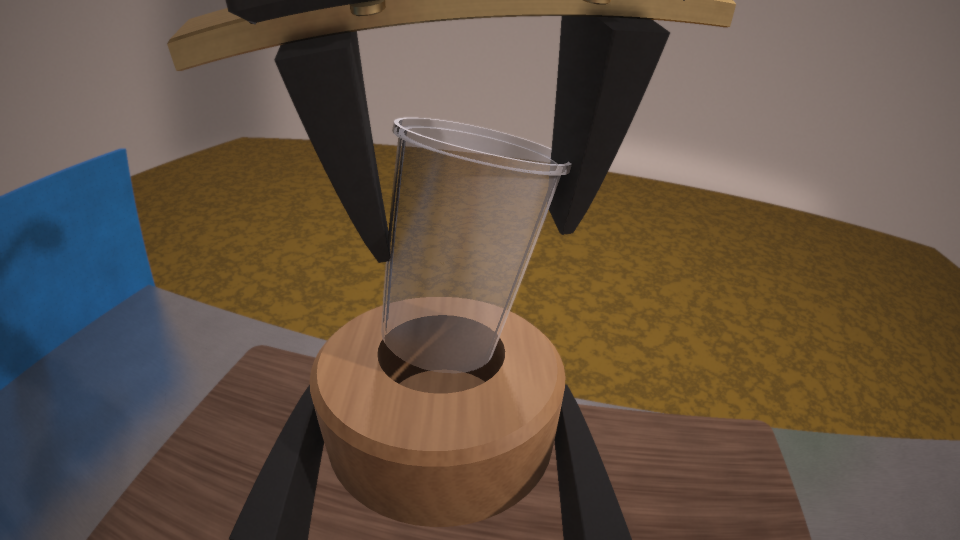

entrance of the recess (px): (441, 350)
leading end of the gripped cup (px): (438, 336)
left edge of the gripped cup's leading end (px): (381, 327)
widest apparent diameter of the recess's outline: 128 px
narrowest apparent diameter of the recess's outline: 78 px
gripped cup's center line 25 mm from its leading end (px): (457, 250)
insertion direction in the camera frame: [-0.03, 0.89, 0.46]
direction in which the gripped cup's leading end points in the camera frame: [-0.23, 0.89, 0.40]
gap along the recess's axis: 3.2 mm
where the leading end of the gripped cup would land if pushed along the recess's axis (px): (438, 346)
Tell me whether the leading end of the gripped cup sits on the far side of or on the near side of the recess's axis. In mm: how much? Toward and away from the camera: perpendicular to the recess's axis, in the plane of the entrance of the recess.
1.5 mm to the far side
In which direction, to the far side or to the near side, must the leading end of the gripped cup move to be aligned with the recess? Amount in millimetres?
1.5 mm to the near side
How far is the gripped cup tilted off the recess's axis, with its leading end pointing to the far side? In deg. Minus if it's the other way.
-2
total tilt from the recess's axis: 12°
